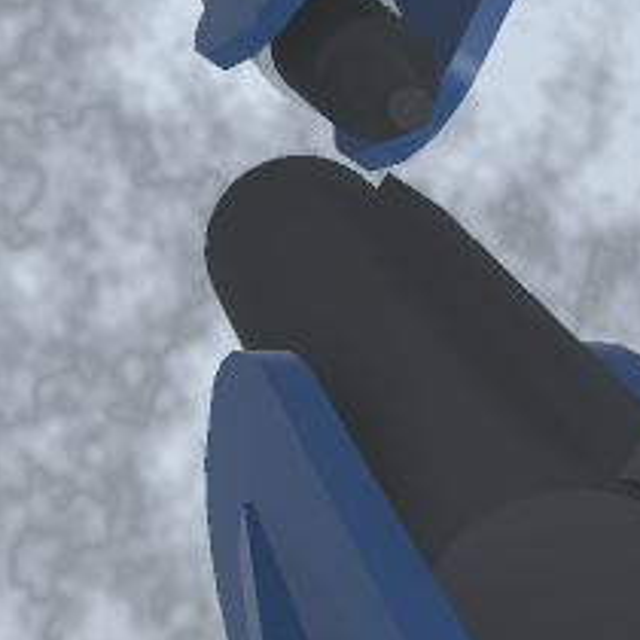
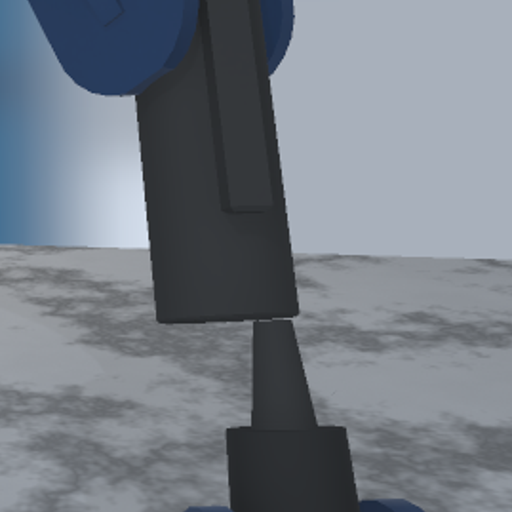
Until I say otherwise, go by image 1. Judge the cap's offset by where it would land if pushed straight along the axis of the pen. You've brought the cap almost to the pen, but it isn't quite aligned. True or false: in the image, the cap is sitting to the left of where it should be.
True
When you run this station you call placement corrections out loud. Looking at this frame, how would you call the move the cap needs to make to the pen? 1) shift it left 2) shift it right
2
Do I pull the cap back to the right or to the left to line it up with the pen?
right
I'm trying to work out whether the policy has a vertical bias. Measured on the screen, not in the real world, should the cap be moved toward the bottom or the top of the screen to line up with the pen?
Top
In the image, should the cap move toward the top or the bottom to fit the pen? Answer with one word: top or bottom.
top
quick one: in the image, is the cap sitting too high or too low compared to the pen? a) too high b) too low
b
